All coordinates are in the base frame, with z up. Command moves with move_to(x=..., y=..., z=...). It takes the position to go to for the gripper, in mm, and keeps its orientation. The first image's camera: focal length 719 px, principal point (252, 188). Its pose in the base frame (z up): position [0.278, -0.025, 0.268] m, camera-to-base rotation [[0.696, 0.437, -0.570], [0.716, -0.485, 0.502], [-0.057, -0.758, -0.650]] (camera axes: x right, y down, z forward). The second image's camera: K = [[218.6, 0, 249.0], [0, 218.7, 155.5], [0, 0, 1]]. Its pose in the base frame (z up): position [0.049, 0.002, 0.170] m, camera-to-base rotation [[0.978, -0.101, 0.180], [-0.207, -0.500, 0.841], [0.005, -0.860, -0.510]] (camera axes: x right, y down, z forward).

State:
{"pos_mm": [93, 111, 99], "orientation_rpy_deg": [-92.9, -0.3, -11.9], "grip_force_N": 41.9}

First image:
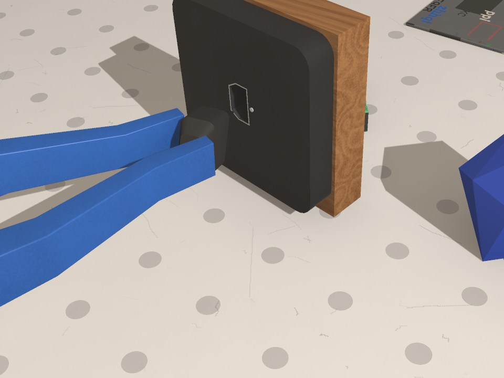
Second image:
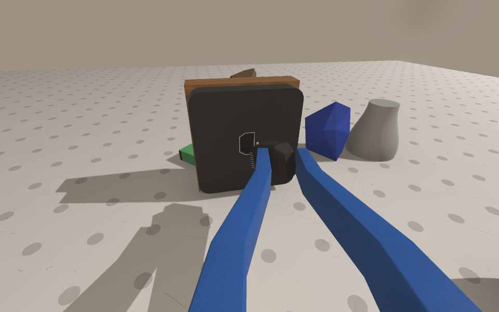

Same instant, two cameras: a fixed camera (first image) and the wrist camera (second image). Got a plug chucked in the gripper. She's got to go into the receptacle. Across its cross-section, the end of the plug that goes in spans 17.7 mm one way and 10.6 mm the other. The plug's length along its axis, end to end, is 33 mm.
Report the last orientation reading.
[-92.9, -0.3, -11.9]
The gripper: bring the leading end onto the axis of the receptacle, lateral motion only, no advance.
move_to(x=89, y=111, z=103)
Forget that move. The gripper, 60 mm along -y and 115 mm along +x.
move_to(x=208, y=51, z=99)
